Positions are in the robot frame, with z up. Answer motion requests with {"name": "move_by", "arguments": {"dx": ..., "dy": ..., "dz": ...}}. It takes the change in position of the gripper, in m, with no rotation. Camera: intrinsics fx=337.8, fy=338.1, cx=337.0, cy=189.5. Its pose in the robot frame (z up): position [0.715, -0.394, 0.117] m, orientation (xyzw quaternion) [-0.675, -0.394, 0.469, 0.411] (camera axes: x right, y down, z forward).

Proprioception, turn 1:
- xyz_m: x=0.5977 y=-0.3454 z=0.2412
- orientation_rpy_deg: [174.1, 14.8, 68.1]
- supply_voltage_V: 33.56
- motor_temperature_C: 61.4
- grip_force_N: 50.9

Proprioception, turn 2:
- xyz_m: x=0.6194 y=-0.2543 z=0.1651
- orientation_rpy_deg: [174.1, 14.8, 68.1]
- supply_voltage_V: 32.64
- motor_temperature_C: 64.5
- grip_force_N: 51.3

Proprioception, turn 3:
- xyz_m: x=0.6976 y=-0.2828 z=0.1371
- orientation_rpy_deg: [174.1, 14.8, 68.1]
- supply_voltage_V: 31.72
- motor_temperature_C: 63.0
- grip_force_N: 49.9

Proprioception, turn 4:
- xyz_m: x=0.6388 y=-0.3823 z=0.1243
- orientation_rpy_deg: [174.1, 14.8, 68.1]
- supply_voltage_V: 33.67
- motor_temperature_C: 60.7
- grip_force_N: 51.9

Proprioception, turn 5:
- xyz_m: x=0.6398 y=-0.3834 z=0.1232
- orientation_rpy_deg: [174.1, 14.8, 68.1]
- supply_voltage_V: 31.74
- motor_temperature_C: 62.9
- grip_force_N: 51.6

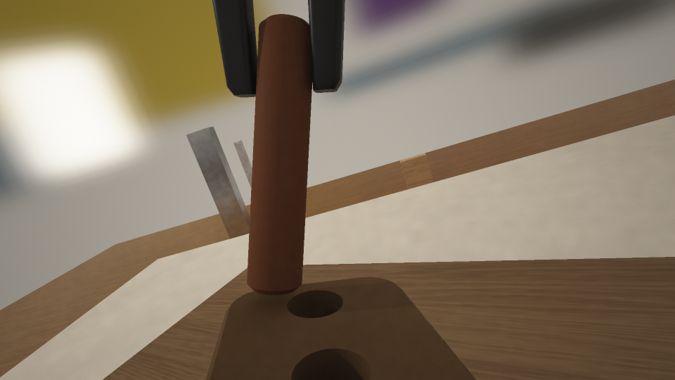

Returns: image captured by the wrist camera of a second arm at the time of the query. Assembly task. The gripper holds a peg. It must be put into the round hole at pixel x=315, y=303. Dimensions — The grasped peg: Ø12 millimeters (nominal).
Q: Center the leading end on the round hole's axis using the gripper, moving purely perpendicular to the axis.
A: {"name": "move_by", "arguments": {"dx": 0.0033, "dy": 0.0080, "dz": -0.0023}}

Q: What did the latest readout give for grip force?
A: 51.6 N

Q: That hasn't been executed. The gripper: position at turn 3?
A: x=0.6976 y=-0.2828 z=0.1371
